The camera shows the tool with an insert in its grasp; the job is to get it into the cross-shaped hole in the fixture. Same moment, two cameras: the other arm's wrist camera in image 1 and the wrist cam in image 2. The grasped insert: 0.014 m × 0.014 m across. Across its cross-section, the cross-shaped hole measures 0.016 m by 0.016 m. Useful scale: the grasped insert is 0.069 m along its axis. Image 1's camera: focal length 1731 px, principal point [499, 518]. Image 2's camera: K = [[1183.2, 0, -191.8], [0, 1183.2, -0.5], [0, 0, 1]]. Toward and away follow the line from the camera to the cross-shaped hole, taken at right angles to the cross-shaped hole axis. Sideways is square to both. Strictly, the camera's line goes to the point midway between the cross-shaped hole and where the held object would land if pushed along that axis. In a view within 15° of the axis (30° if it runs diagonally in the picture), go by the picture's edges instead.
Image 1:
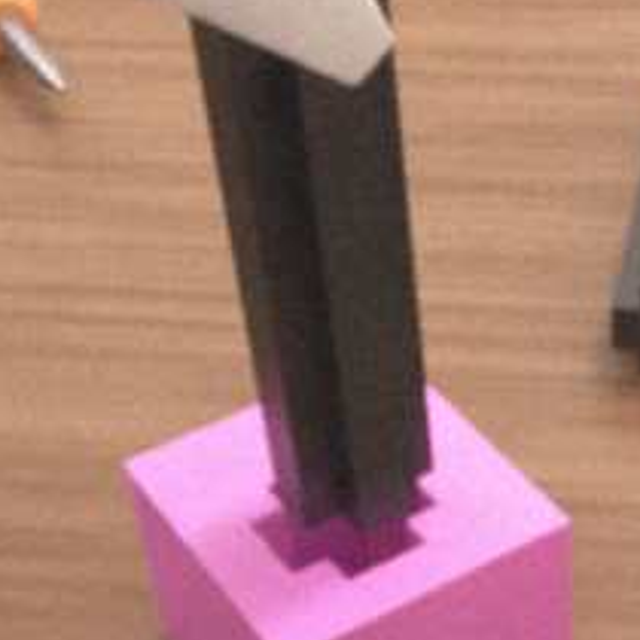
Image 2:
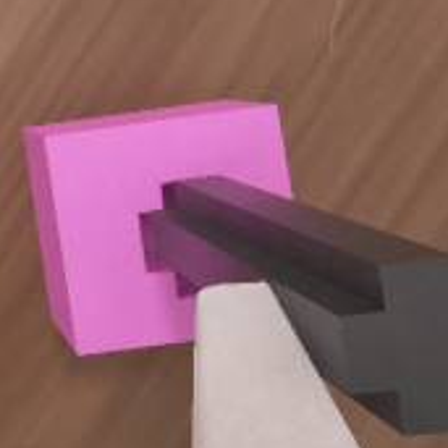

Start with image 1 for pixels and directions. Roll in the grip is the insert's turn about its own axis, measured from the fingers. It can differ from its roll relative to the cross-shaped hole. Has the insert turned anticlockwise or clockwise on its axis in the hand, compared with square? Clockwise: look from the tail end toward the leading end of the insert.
anticlockwise
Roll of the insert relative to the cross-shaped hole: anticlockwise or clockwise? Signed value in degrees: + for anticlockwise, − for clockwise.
-1.1
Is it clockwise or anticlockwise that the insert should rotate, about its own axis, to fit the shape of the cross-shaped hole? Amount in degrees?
1.1° anticlockwise
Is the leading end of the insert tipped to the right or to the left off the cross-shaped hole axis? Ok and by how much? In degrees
0.6° right
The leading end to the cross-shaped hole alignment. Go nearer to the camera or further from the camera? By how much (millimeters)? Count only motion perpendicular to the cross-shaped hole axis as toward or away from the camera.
0.8 mm nearer
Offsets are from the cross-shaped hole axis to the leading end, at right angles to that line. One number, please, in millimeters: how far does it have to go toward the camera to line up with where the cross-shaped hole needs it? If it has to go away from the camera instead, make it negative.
+0.8 mm
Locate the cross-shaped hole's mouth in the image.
[344, 513]
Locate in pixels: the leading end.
[355, 482]
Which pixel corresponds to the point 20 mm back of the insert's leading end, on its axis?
[332, 313]
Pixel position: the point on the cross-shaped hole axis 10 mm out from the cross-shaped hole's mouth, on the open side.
[333, 434]
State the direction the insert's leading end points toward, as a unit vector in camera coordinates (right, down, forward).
[0.05, 0.73, 0.68]
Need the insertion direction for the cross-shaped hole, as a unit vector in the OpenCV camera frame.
[0.04, 0.73, 0.68]
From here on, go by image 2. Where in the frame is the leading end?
[203, 227]
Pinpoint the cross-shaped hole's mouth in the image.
[199, 236]
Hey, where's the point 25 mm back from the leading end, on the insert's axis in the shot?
[260, 257]
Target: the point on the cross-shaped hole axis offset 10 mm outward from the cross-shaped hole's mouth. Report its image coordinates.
[220, 246]
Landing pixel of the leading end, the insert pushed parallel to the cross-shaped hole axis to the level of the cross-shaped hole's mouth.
[197, 224]
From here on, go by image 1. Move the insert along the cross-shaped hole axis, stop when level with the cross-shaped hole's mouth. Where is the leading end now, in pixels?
[358, 506]
